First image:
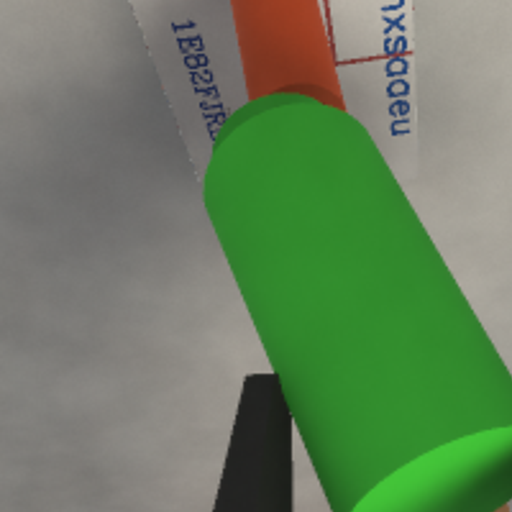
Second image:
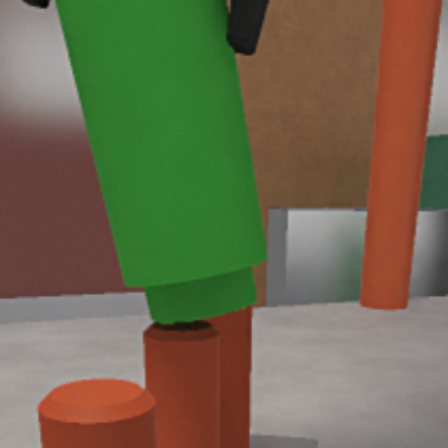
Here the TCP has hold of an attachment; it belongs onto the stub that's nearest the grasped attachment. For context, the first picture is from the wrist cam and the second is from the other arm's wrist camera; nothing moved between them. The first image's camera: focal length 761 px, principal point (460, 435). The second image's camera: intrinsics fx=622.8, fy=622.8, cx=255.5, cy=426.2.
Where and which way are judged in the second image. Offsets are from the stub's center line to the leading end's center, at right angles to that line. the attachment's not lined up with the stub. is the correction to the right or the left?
to the left

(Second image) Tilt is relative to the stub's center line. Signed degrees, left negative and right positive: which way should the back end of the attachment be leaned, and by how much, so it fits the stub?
+11°

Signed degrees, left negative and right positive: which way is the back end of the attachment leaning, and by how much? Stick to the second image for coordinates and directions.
-11°

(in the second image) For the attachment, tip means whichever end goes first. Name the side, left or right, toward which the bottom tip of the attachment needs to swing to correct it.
left
